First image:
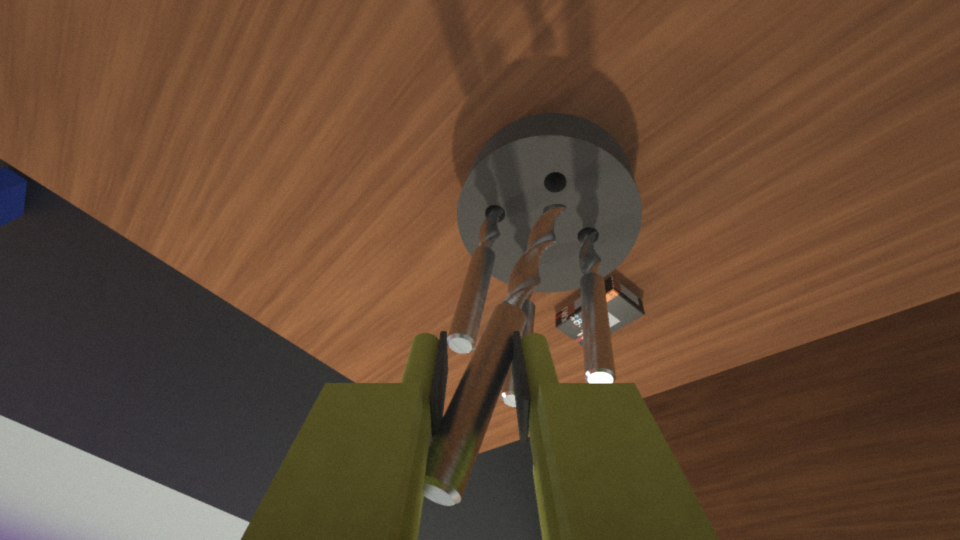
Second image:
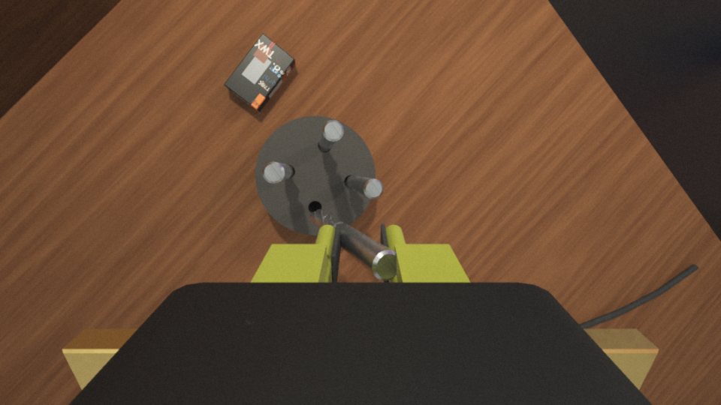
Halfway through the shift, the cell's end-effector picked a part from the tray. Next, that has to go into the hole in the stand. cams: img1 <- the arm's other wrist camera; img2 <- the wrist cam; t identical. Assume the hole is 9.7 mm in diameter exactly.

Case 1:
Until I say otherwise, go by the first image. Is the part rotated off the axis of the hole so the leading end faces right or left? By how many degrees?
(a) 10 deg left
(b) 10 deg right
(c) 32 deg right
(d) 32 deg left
b

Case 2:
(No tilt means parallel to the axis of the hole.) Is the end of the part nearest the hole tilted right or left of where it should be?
right

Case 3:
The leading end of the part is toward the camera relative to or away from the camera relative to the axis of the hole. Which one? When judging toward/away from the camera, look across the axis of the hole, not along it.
toward

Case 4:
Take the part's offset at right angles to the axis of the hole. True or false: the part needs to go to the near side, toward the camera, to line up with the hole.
False
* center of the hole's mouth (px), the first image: [555, 182]
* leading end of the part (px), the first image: [554, 209]
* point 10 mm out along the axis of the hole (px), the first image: [554, 193]
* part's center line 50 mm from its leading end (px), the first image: [519, 292]
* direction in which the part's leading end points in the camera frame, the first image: [0.34, -0.59, 0.73]
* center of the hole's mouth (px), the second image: [315, 207]
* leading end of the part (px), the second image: [315, 214]
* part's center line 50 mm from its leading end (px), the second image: [336, 229]
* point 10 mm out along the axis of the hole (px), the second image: [315, 209]
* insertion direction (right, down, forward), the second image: [-0.16, -0.11, 0.98]
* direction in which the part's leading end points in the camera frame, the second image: [-0.34, -0.10, 0.93]
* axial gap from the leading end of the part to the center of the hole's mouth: 25.4 mm
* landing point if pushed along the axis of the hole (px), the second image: [315, 209]
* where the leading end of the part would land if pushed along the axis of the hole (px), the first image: [555, 179]
